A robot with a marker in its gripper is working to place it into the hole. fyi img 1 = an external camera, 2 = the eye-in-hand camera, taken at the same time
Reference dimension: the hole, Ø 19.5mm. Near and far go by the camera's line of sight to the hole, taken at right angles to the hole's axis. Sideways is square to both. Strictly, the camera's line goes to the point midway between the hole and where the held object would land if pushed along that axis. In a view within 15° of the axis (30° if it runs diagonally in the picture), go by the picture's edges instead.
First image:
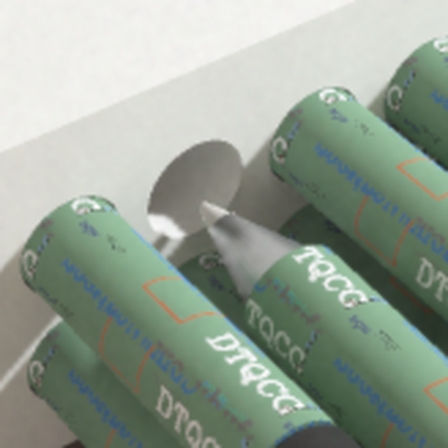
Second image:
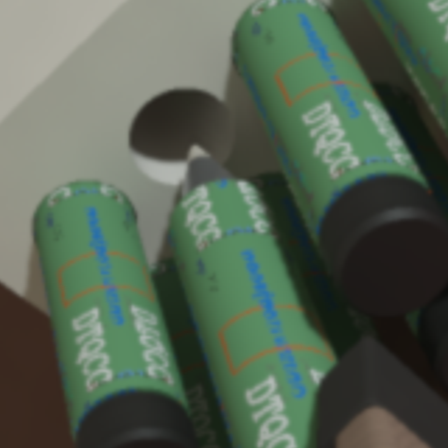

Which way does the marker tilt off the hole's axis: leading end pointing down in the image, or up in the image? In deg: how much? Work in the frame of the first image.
up, 1.1°
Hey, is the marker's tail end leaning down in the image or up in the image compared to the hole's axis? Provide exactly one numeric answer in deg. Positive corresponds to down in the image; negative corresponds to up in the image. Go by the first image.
1.1
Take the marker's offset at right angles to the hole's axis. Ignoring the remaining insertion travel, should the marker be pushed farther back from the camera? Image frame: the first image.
No.
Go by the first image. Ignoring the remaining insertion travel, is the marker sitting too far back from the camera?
Yes.
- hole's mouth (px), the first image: (195, 189)
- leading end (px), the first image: (202, 206)
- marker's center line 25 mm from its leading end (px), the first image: (292, 293)
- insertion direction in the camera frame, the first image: [-0.52, -0.49, 0.70]
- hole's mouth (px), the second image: (182, 137)
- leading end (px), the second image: (195, 150)
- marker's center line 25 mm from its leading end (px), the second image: (222, 228)
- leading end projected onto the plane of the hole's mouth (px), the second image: (193, 145)
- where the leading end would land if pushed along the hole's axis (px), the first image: (196, 201)
